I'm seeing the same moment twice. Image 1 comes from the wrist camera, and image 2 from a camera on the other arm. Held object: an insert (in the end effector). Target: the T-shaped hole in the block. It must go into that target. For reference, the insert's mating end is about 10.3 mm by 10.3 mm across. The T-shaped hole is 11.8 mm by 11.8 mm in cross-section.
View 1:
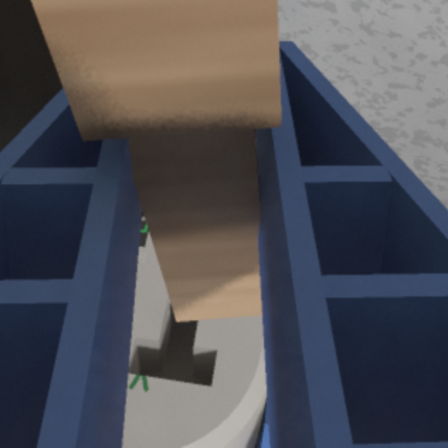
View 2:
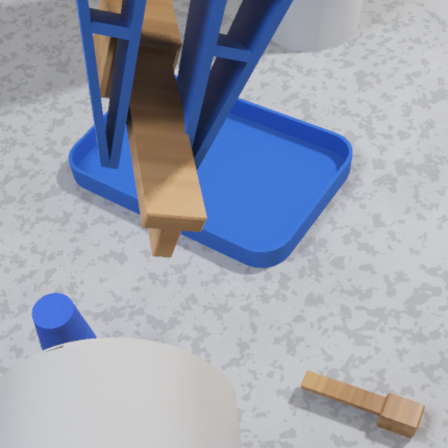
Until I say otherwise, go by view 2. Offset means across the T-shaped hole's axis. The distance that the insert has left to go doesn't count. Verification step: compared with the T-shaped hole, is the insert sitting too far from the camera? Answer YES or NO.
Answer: NO

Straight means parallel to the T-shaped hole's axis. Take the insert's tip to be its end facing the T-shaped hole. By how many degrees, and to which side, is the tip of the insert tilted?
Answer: 5.2° to the right

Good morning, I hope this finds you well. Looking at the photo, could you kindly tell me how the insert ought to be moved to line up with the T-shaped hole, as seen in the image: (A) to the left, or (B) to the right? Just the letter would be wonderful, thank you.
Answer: A
